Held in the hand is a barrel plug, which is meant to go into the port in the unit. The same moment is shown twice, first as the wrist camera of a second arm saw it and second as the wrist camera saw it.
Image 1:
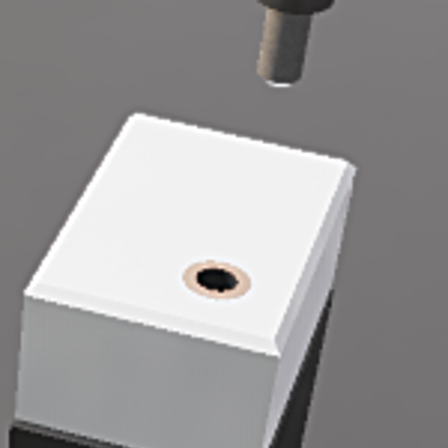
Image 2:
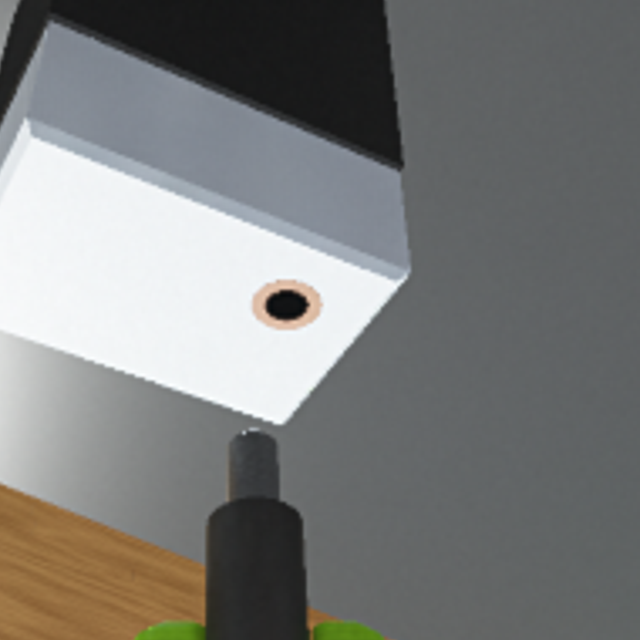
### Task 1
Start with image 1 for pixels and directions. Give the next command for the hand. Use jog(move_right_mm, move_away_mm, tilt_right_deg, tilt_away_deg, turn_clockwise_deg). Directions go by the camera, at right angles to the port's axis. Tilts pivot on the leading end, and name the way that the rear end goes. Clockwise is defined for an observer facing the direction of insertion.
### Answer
jog(-3.6, -5.4, 0, 2, 0)
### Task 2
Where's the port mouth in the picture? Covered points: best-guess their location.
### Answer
(216, 280)
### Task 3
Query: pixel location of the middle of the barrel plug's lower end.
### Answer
(278, 78)
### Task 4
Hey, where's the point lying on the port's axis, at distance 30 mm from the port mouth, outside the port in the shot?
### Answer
(250, 65)
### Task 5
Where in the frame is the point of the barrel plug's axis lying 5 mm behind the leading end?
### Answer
(285, 41)
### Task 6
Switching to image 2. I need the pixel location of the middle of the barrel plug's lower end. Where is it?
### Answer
(252, 440)
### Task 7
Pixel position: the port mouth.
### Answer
(286, 305)
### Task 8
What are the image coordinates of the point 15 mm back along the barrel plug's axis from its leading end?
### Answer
(255, 558)
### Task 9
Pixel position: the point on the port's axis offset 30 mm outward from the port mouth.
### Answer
(288, 497)
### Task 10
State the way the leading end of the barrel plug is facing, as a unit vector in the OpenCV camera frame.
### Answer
[-0.03, -0.71, 0.70]
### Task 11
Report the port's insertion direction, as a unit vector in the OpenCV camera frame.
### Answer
[0.00, -0.70, 0.71]
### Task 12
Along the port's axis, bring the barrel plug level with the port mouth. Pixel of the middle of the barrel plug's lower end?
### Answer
(255, 275)
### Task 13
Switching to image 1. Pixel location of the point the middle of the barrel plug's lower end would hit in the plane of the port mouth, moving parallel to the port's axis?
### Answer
(247, 262)
